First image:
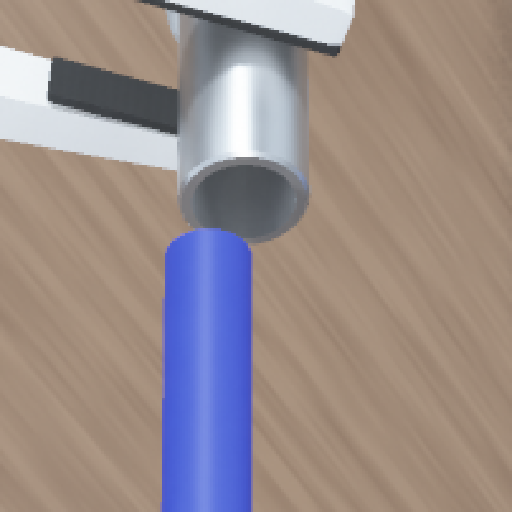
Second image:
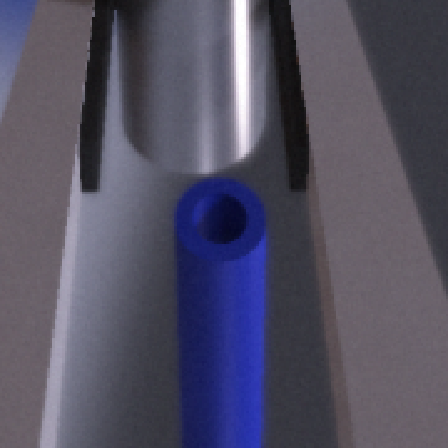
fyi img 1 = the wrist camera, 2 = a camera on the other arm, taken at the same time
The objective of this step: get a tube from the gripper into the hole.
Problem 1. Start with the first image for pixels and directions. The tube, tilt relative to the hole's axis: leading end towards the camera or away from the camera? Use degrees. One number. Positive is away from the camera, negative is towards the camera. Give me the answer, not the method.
0
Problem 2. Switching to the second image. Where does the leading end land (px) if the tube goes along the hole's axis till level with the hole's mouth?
[220, 152]
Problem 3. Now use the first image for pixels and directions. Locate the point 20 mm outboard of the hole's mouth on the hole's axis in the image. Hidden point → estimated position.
[243, 370]
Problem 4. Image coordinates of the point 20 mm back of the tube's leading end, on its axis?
[207, 433]
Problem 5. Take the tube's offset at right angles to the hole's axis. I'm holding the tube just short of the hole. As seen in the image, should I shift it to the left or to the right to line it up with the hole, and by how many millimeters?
To the right, 3.8 mm
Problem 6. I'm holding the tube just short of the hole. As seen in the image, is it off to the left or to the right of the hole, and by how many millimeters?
To the left, 3.8 mm
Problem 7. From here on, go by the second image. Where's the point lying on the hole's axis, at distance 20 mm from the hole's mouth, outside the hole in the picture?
[194, 245]
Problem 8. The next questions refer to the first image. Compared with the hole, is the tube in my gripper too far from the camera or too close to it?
It's too close to the camera.
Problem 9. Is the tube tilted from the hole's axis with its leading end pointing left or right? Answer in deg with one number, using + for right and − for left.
0
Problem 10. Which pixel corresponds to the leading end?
[208, 259]
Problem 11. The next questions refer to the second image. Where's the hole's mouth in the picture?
[193, 113]
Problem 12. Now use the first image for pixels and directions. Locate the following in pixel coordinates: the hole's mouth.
[243, 203]
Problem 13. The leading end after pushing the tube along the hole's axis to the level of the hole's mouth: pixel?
[208, 180]
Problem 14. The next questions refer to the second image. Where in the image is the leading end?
[220, 218]
